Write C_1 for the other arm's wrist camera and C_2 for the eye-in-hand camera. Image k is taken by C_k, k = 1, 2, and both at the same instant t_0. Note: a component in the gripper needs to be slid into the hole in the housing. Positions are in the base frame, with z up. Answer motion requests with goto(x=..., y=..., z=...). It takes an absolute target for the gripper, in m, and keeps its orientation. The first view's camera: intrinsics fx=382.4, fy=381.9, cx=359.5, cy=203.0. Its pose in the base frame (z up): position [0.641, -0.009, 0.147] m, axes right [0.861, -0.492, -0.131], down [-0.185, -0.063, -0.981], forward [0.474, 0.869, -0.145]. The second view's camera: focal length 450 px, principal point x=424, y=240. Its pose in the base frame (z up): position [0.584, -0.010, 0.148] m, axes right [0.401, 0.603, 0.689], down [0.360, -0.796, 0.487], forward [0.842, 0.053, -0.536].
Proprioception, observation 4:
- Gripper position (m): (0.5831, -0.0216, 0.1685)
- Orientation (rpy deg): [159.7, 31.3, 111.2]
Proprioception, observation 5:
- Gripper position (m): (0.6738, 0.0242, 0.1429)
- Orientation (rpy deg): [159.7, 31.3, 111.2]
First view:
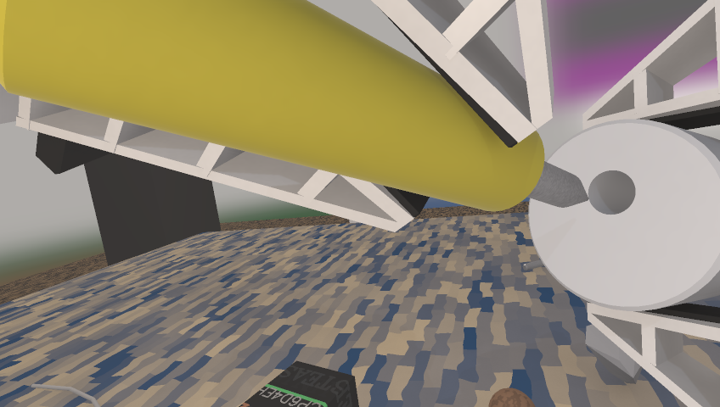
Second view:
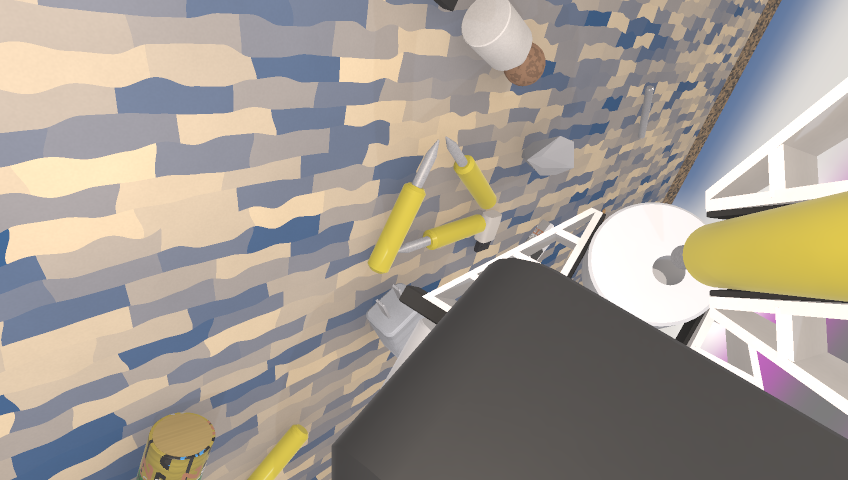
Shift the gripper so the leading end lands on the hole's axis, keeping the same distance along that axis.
goto(x=0.6741, y=0.0221, z=0.1442)
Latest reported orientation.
[159.7, 31.3, 111.2]
